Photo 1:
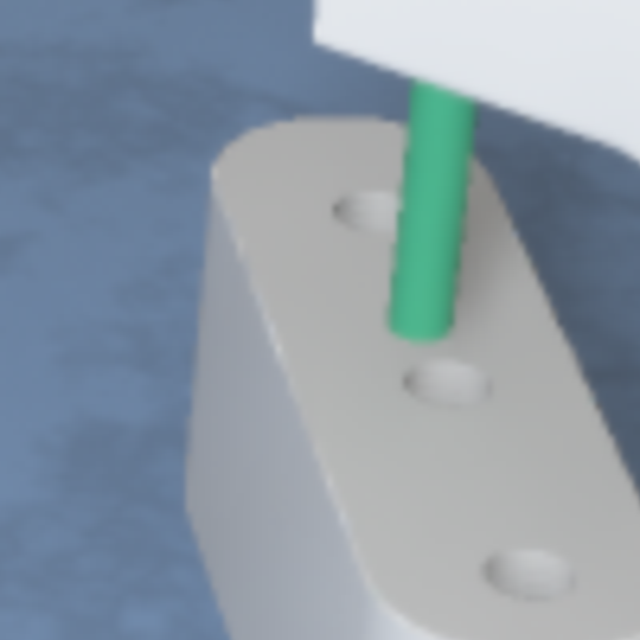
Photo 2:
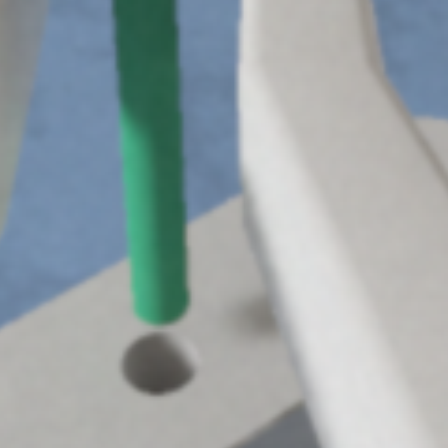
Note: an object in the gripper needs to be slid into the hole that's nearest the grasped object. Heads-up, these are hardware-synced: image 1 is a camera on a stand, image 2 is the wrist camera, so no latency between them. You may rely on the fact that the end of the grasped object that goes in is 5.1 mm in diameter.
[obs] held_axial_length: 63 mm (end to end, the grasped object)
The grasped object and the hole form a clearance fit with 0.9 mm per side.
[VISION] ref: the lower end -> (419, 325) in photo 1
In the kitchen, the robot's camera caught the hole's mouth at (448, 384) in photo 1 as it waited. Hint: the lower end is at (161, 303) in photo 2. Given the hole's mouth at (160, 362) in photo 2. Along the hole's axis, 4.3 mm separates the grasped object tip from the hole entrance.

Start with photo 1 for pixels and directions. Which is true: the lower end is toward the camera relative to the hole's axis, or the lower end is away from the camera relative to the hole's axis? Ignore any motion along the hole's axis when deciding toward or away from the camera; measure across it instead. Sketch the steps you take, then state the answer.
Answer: Photo 1: lower end at (419, 325), hole at (448, 384)
Photo 2: lower end at (161, 303), hole at (160, 362)
Let g be the gap along the axis, d the offset away from photo 1's camera, and s the offset to the right in photo 1
s ≈ -2.7 mm
In photo 1 it looks 4.3 mm out along the axis: 0.86 g + 0.51 d = 4.3
In photo 2 it looks 0.4 mm across the axis (right is positive): 0.97 d + 0.25 s = 0.4
Solving: g = 4.3 mm, d = 1.1 mm
Final answer: Away
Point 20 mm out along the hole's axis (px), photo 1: (474, 159)
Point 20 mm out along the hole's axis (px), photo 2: (149, 201)
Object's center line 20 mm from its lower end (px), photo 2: (152, 137)
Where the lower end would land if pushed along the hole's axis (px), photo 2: (163, 336)
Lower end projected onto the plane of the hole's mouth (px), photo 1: (414, 372)
